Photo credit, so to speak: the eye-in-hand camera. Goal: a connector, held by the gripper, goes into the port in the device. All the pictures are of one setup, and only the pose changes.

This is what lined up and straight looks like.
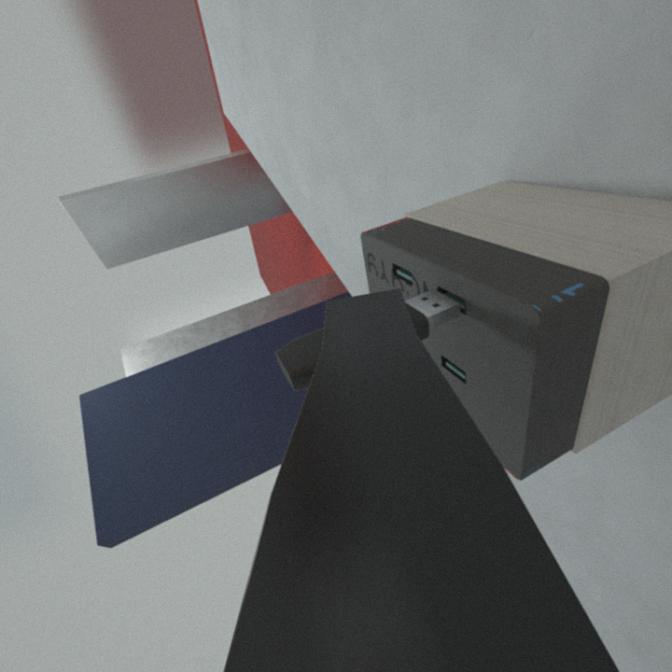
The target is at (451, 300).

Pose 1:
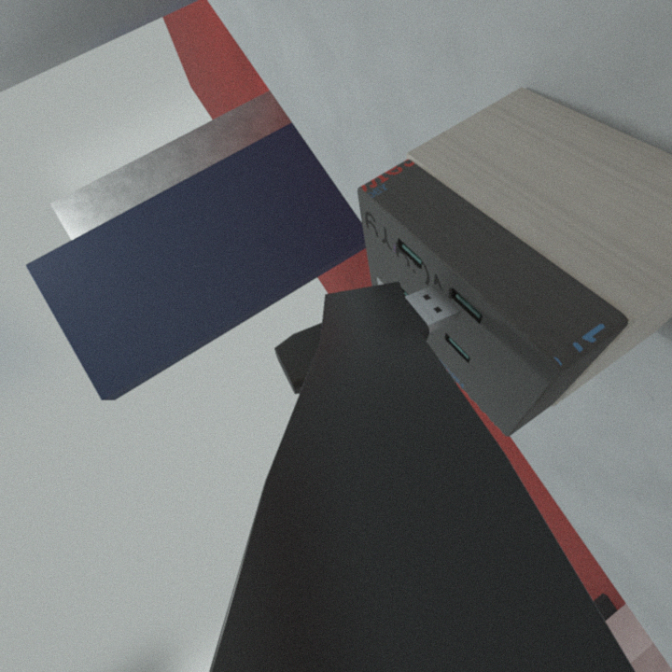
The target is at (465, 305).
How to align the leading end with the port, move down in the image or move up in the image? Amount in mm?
Down, 4.0 mm

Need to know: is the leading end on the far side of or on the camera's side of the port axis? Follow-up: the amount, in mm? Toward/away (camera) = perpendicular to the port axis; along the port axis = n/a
Far side, 1.9 mm

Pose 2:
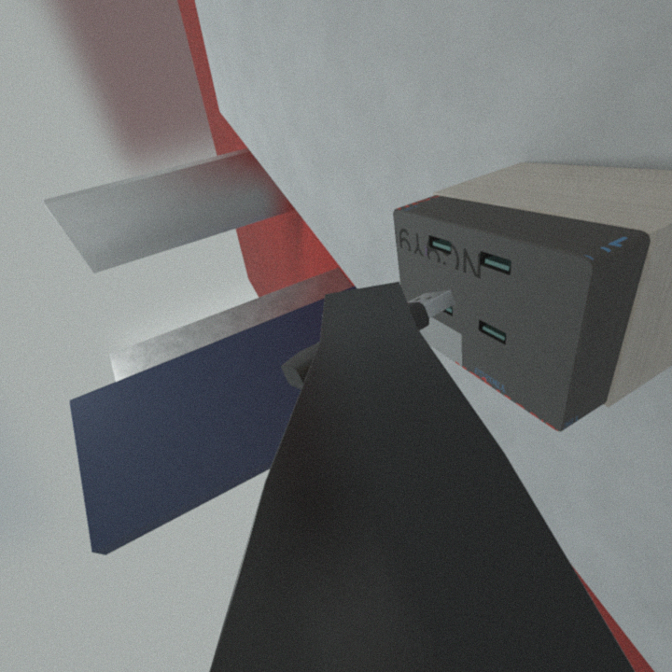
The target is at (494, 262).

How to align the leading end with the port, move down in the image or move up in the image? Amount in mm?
Up, 3.1 mm

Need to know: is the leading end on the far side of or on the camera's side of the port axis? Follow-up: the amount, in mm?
Far side, 1.7 mm

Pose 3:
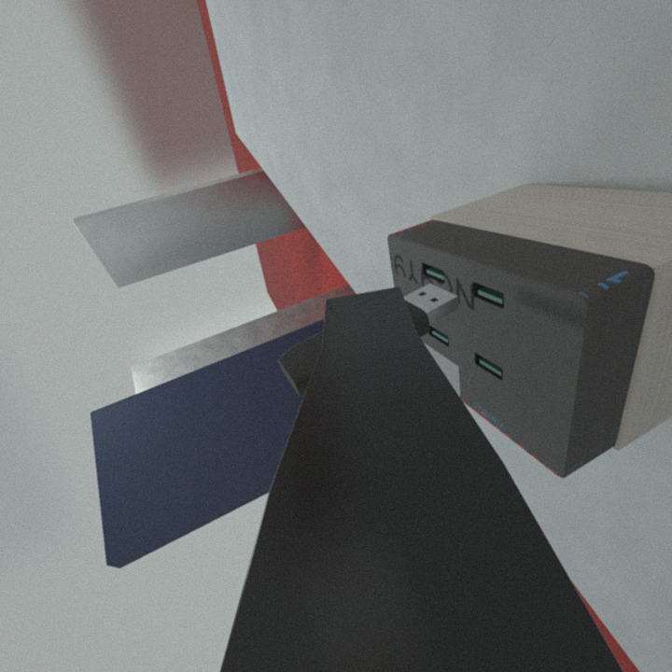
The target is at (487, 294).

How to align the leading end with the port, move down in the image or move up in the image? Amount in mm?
Down, 4.8 mm

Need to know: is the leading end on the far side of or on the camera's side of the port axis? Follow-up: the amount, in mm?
Far side, 2.4 mm

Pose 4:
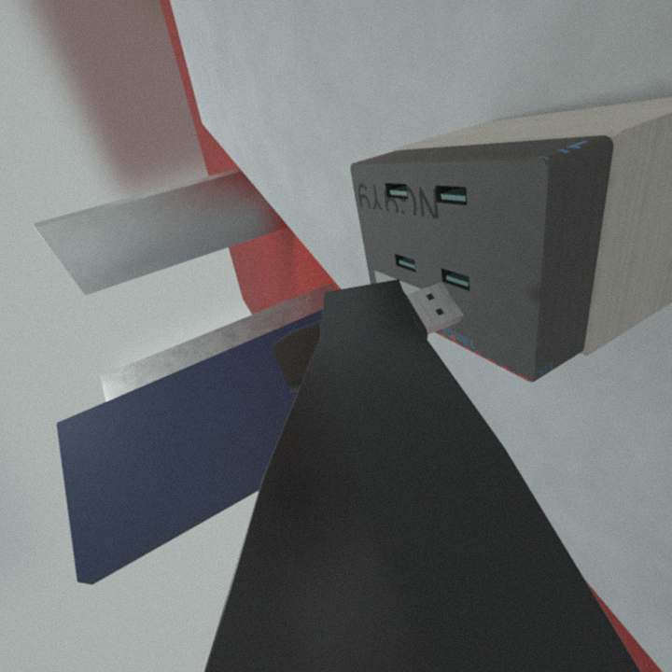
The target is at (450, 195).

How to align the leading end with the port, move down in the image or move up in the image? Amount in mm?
Up, 28.0 mm

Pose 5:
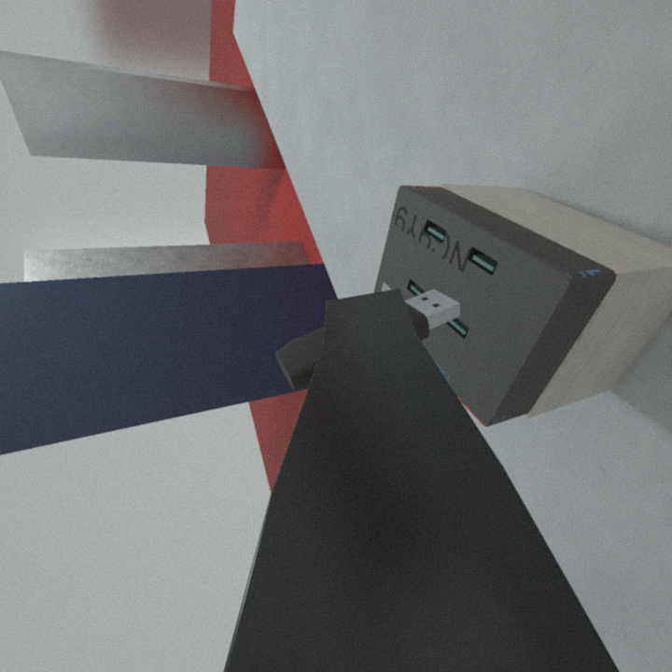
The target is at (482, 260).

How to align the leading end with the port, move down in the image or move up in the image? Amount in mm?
Up, 11.7 mm

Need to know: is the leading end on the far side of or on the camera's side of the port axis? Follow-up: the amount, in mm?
Camera's side, 8.1 mm

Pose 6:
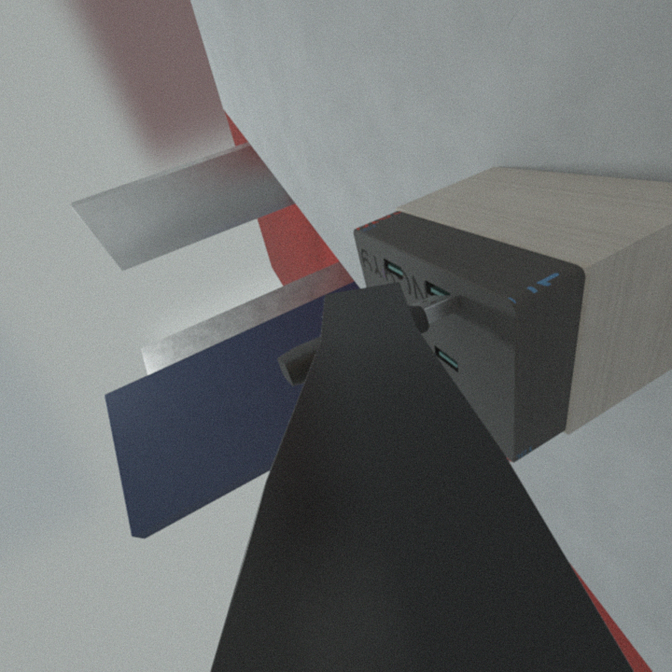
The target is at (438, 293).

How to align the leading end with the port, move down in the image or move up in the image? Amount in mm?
Up, 3.6 mm

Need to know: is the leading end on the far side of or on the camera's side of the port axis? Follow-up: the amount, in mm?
Camera's side, 4.1 mm

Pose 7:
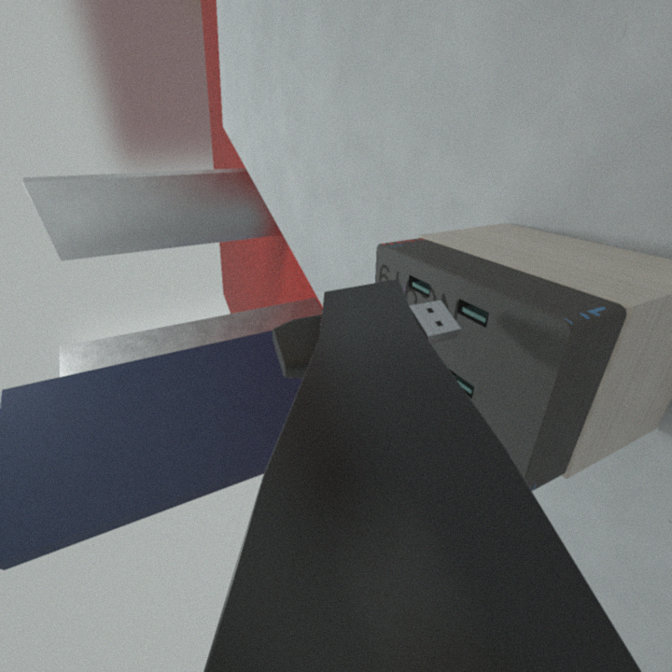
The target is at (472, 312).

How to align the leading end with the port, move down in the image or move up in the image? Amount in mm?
0.0 mm

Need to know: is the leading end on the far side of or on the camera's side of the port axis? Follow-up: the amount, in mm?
Far side, 0.1 mm
